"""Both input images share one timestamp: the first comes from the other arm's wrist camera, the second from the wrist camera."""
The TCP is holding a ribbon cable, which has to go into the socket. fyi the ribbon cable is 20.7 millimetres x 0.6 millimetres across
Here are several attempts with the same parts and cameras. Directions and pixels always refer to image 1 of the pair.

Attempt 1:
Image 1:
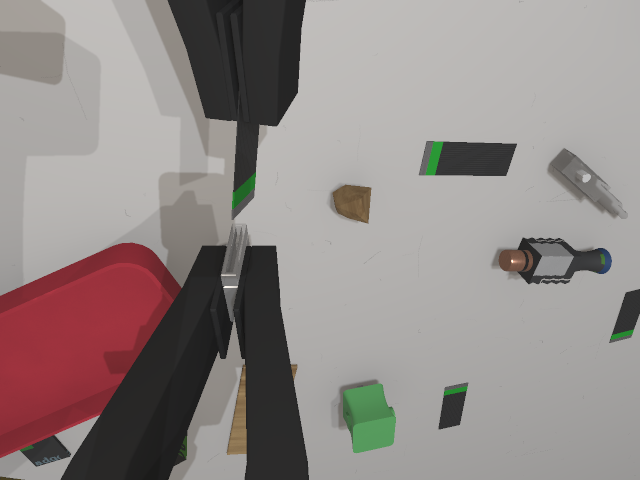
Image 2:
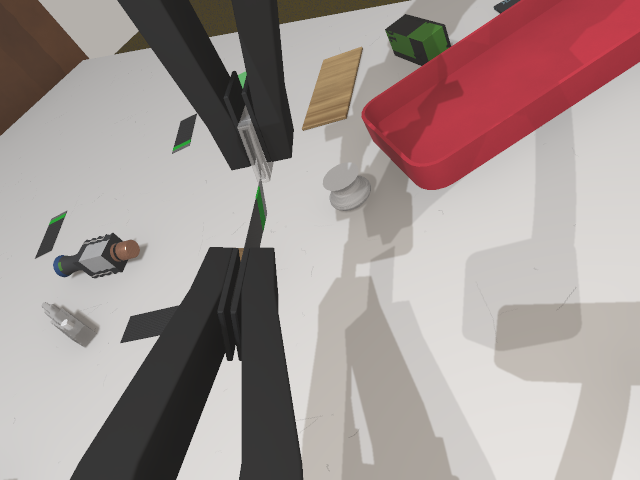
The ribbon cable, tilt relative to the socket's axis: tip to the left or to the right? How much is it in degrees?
11° left
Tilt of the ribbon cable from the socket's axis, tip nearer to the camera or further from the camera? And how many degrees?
12° nearer
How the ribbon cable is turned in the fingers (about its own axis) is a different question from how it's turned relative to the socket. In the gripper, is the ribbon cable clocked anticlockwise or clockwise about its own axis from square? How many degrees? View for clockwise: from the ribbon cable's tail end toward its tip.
1° anticlockwise
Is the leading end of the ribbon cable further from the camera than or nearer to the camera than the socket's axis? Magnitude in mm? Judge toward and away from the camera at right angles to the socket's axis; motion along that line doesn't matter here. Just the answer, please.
16.3 mm further
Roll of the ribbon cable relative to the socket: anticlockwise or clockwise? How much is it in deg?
13° clockwise
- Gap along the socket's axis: 3.0 mm

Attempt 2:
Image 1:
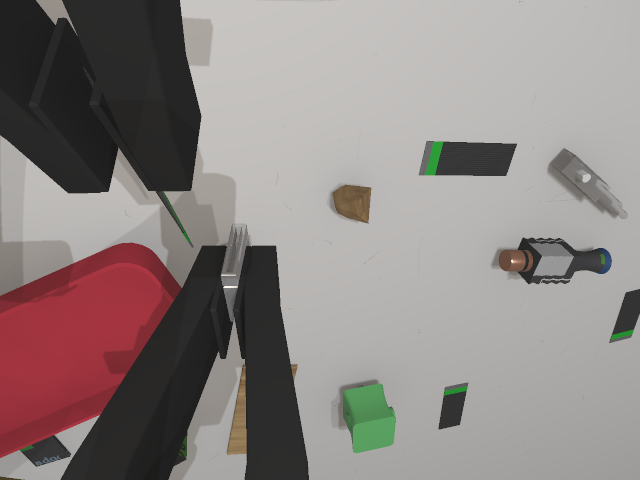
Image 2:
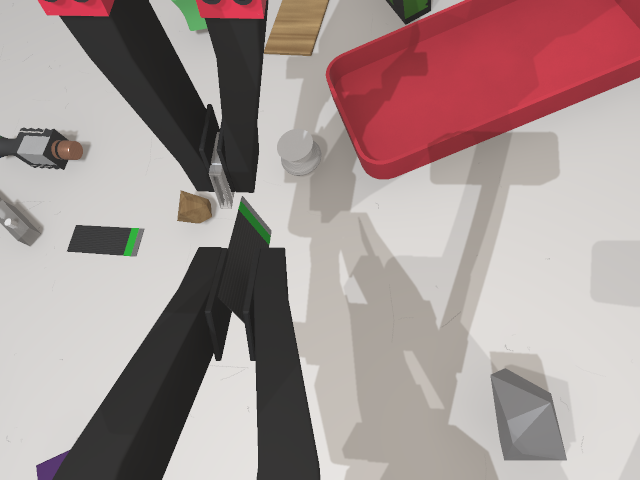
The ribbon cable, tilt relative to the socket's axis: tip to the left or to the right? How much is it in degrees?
8° right
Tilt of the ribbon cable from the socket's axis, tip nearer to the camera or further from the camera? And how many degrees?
20° further
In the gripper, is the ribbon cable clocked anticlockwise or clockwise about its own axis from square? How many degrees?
31° anticlockwise
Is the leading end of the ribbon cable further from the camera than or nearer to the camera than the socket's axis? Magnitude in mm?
6.9 mm further
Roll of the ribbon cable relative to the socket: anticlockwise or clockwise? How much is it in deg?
31° anticlockwise
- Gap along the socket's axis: 9.2 mm

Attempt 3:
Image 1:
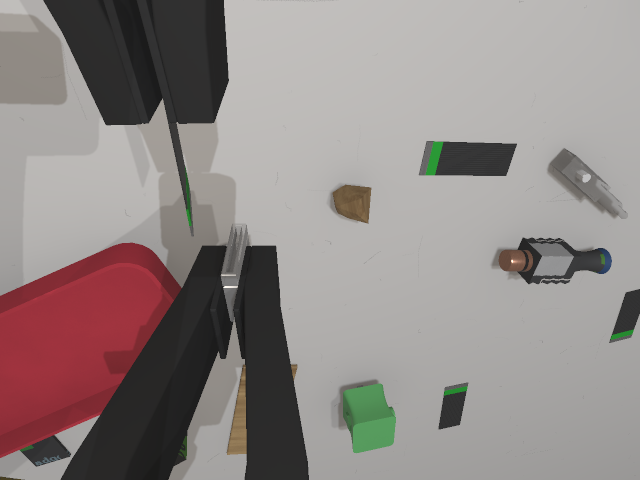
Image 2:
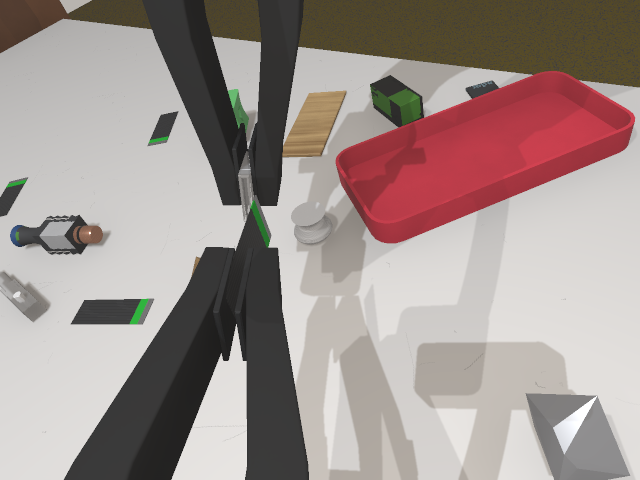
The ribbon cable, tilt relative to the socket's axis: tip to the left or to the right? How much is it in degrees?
2° left
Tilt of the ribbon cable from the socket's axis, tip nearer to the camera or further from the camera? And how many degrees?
1° further
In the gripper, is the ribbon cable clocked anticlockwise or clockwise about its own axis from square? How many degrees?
14° anticlockwise
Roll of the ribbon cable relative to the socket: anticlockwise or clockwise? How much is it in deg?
14° anticlockwise
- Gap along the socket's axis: 17.1 mm

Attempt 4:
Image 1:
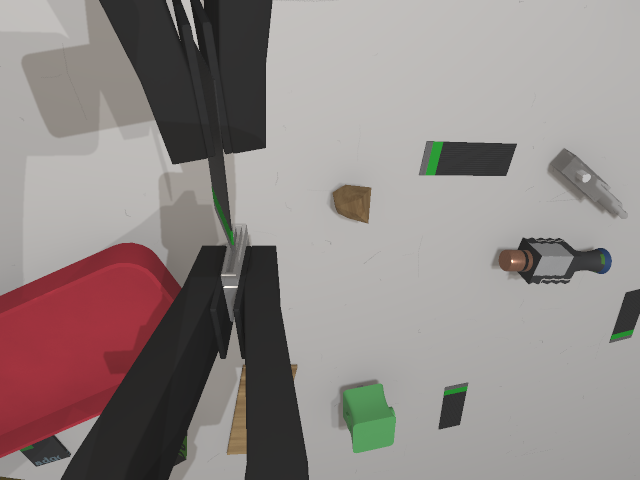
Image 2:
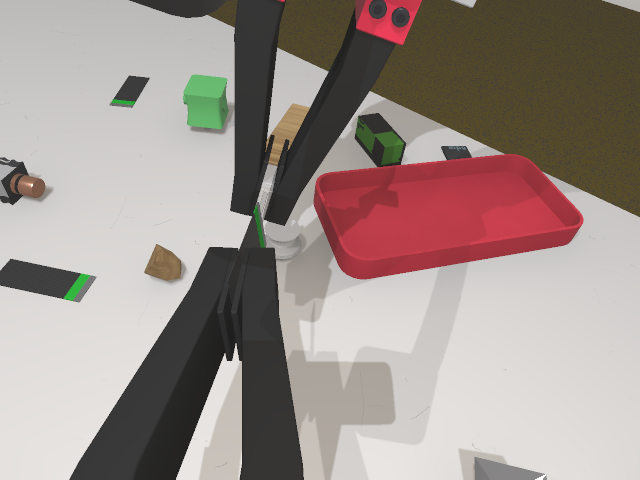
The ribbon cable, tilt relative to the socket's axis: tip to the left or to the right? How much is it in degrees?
2° left
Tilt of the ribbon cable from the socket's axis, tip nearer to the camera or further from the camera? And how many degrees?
6° further
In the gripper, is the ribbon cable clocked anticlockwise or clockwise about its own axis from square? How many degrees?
5° anticlockwise
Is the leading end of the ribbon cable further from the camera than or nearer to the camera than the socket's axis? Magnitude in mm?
0.2 mm nearer
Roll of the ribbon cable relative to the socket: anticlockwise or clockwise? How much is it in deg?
24° anticlockwise
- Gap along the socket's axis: 8.1 mm
